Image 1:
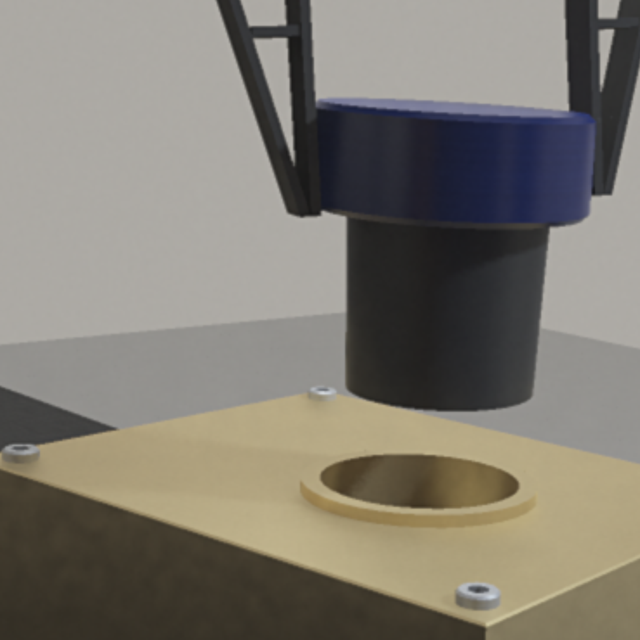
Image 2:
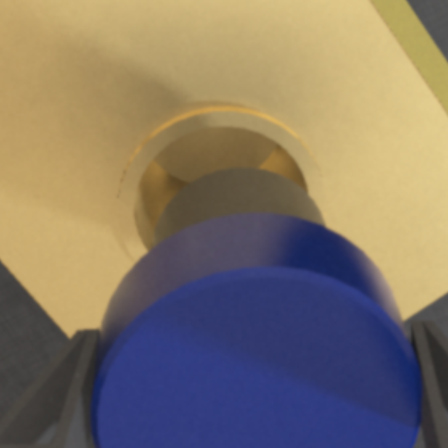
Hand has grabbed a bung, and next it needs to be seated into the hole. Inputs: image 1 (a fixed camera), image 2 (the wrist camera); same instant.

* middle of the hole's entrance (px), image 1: (420, 479)
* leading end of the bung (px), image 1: (439, 388)
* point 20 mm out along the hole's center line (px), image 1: (427, 360)
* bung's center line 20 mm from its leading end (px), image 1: (446, 267)
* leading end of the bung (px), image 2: (240, 247)
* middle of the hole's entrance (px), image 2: (222, 208)
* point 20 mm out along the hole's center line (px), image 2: (228, 261)
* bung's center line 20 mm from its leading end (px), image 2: (247, 311)
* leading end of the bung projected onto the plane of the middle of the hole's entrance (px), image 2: (234, 208)
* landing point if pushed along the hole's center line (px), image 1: (434, 479)
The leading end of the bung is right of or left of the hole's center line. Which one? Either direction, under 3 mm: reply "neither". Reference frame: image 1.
neither
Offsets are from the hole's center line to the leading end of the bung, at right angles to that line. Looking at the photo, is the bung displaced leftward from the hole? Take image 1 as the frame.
No
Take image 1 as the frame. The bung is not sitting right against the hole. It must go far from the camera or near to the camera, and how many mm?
Near to the camera, by 0.6 mm.
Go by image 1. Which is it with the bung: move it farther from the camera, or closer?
Move it closer to the camera, 0.6 mm.
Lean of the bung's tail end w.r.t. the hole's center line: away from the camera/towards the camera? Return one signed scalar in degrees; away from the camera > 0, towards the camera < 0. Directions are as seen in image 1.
-1.4
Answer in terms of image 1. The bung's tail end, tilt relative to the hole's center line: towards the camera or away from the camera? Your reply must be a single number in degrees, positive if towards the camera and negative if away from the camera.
1.4
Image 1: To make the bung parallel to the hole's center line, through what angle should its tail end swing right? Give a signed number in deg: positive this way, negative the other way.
0.4
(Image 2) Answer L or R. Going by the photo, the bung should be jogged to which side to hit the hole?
L
